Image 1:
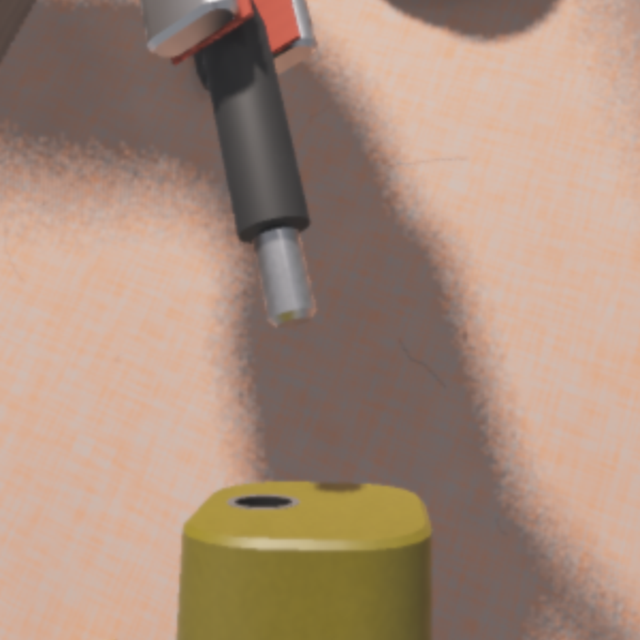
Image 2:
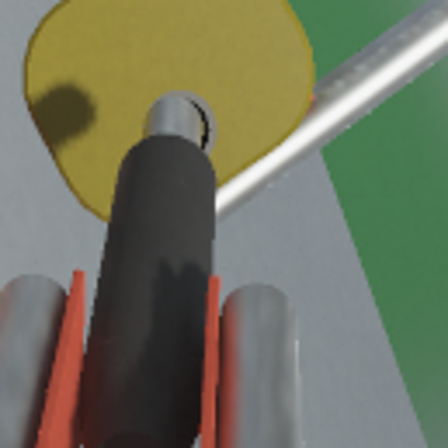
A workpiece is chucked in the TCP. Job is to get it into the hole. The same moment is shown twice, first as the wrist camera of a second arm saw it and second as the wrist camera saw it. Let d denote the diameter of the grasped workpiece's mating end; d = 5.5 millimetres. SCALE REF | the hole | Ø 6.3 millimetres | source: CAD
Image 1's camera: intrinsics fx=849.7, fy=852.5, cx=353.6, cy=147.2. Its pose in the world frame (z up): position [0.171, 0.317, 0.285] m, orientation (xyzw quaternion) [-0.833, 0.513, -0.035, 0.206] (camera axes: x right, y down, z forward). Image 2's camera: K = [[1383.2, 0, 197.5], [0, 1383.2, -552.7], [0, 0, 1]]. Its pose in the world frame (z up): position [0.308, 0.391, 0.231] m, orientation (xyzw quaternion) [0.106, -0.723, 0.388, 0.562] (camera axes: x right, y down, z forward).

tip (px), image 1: [293, 322]
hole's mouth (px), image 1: [263, 502]
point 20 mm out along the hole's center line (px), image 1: [270, 314]
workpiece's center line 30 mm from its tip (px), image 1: [244, 87]
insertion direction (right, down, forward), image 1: [-0.02, 0.98, -0.20]
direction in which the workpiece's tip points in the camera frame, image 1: [0.23, 0.90, -0.37]
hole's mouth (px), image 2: [179, 130]
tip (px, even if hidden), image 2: [173, 121]
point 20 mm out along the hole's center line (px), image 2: [172, 163]
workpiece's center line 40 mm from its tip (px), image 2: [139, 419]
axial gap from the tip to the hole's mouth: 19.1 mm
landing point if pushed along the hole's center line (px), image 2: [180, 95]
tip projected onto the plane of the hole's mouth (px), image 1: [288, 506]
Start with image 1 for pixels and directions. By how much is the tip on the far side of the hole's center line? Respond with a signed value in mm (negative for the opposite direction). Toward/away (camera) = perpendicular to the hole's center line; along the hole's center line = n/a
-2.1
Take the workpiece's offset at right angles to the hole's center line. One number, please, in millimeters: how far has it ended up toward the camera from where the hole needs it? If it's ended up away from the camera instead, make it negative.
+2.1 mm
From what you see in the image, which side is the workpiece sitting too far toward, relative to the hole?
The right
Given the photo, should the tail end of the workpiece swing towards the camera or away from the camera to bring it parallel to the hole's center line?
towards
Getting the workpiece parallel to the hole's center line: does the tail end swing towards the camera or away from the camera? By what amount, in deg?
towards, 12 deg
